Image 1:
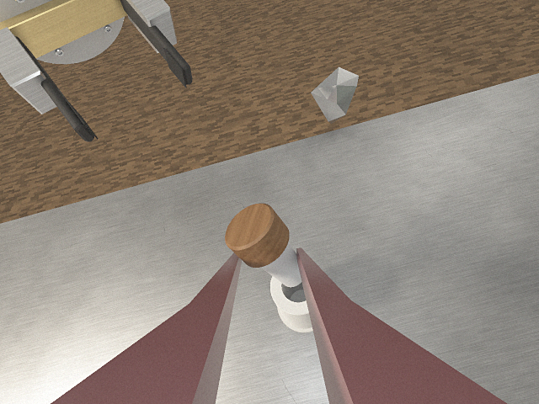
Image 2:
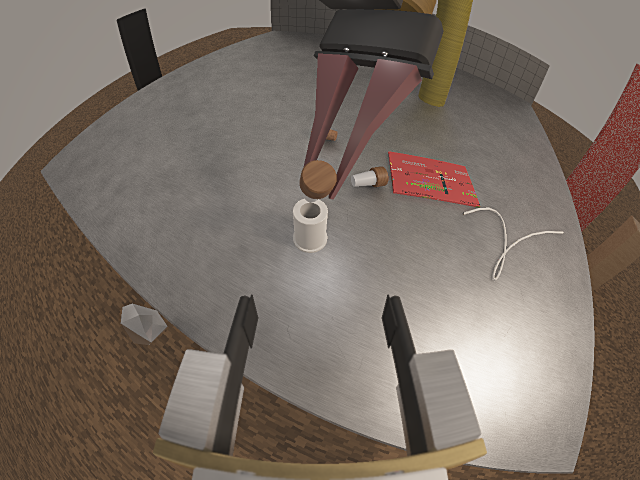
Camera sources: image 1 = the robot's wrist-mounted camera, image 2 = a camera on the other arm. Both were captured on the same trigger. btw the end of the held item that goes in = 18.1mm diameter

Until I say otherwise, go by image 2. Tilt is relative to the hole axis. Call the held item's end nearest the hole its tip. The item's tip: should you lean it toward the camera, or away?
toward
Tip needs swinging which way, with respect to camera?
Toward the camera.
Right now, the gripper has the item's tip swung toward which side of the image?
Left
